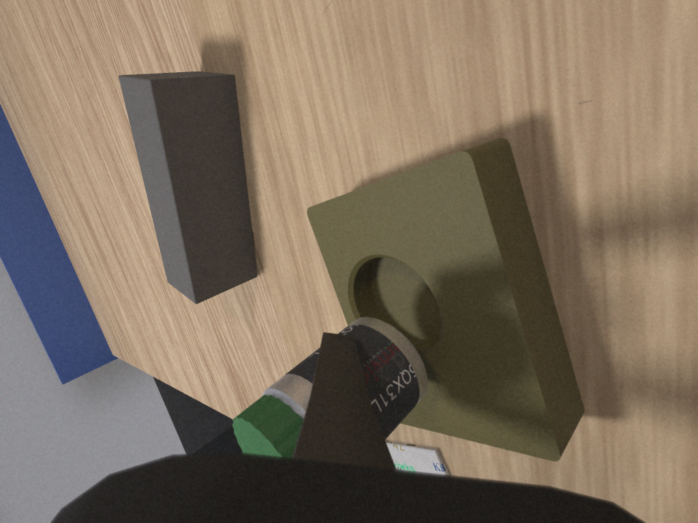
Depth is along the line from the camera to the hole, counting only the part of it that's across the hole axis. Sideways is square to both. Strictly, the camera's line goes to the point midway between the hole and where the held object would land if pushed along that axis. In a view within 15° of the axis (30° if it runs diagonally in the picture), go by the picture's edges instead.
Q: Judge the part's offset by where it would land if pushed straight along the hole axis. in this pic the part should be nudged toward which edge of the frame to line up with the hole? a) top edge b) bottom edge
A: a

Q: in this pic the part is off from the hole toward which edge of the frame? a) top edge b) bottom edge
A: b

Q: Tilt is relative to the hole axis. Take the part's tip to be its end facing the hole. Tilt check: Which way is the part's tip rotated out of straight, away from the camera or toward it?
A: The tip is rotated 3.6° toward the camera.

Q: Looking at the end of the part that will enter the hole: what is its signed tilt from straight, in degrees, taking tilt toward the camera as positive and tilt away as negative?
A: 3.6°

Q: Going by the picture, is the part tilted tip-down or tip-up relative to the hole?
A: tip-up

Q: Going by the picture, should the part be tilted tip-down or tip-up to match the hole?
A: tip-down
